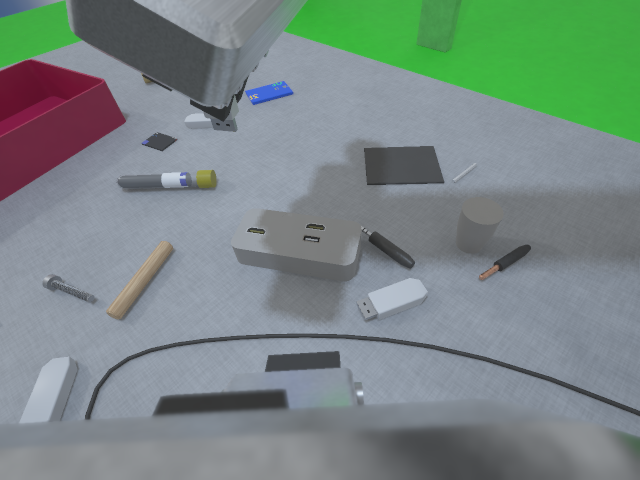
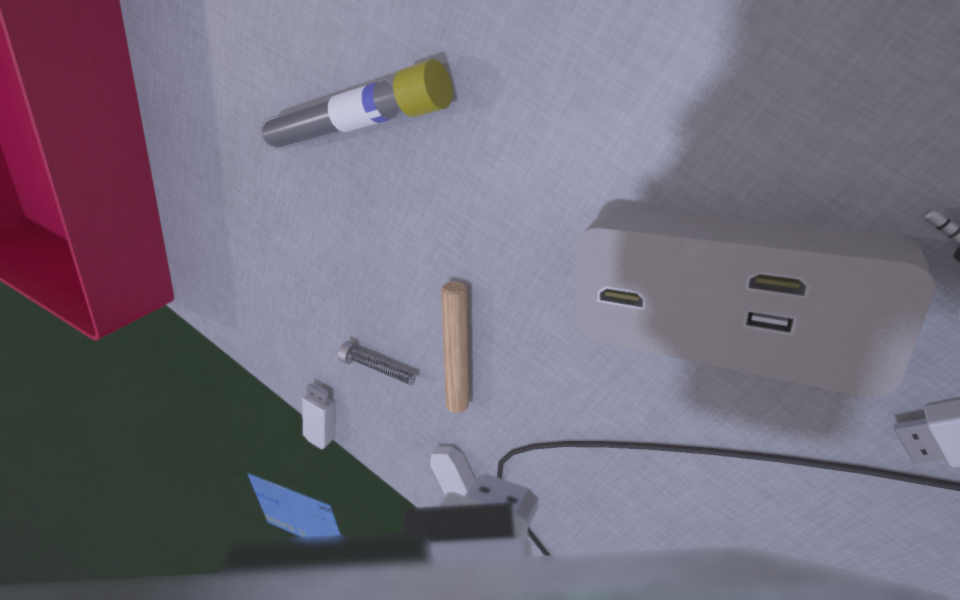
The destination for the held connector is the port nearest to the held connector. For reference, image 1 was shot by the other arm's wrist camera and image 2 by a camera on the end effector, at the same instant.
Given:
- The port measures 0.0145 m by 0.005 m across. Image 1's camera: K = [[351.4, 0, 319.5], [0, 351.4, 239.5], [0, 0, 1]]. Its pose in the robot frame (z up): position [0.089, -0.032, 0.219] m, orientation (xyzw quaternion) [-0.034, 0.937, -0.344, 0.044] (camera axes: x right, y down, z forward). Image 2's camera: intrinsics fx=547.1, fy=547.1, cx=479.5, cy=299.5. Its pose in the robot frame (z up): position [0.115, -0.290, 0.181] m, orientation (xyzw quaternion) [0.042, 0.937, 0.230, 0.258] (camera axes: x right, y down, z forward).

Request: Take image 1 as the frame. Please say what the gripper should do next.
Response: It's lined up and straight, so slide it straight in.
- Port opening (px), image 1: (256, 230)
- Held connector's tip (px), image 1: (226, 129)
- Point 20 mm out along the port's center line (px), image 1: (251, 212)
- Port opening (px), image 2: (621, 297)
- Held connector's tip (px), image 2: (507, 487)
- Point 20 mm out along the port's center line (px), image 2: (603, 326)
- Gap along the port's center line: 88.5 mm
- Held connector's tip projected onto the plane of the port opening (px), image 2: (621, 297)
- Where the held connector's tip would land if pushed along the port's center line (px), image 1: (256, 230)
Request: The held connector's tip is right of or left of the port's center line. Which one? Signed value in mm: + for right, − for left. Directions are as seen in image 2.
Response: 0.0
